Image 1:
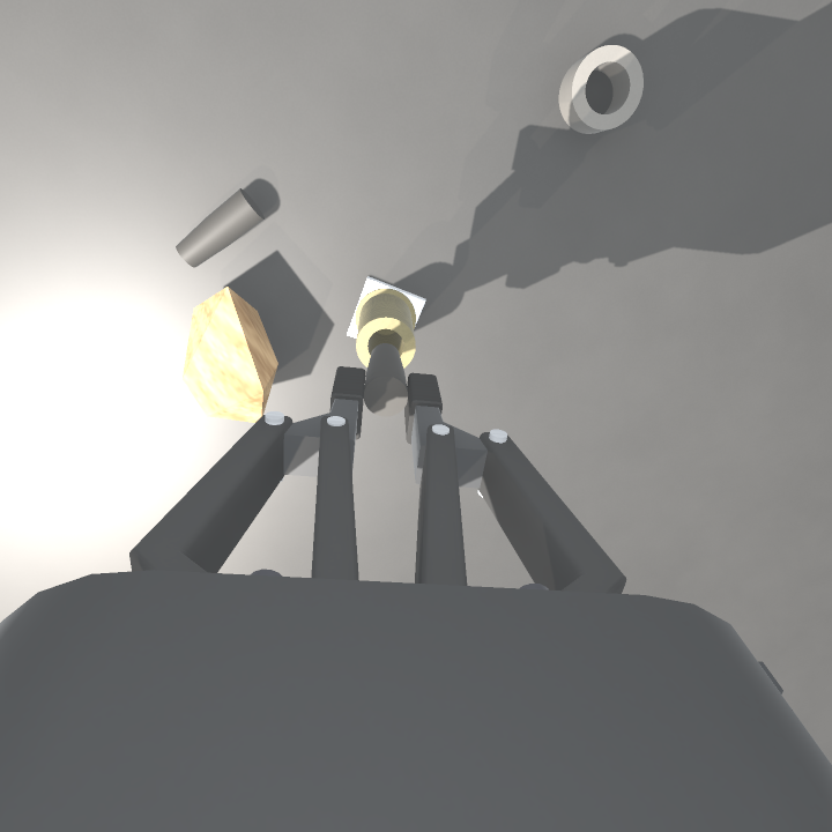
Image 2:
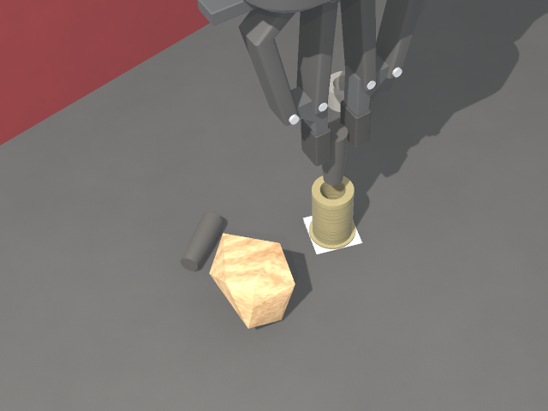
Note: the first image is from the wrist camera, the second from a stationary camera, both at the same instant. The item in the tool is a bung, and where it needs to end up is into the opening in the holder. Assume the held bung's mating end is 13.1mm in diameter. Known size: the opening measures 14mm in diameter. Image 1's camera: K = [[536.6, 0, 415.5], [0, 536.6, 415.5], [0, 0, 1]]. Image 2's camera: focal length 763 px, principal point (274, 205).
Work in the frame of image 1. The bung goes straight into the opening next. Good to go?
Yes. It's lined up and straight, so push it straight in.
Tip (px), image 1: (385, 356)
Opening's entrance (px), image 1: (385, 346)
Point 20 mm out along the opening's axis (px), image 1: (386, 365)
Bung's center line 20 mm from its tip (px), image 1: (385, 378)
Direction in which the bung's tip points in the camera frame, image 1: [-0.06, -0.46, 0.89]
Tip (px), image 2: (333, 177)
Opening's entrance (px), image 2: (332, 189)
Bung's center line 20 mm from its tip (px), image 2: (333, 152)
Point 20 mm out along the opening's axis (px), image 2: (333, 165)
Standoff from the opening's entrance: 10.3 mm
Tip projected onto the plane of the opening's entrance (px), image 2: (332, 190)
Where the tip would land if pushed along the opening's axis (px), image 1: (385, 347)
